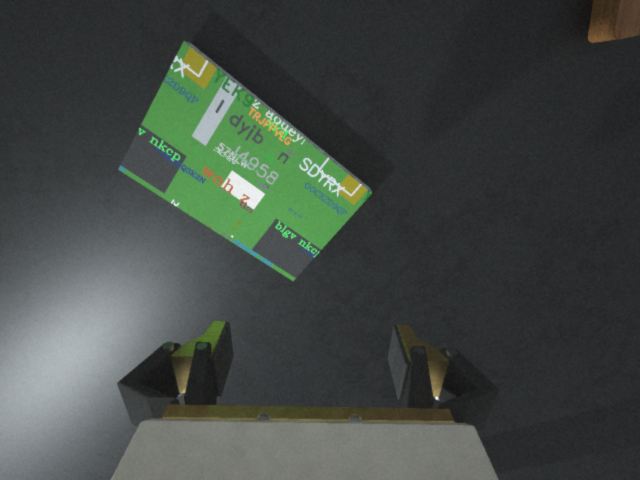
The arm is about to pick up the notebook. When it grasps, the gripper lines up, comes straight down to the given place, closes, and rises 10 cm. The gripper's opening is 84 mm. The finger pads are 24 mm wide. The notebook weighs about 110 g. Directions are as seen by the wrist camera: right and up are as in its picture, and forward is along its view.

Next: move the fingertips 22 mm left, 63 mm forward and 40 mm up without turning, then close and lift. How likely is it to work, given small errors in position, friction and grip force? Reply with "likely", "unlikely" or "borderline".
unlikely

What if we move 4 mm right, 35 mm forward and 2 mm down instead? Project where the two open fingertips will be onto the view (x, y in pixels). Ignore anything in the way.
(253, 324) and (384, 327)

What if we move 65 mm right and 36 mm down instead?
(355, 408) and (512, 410)
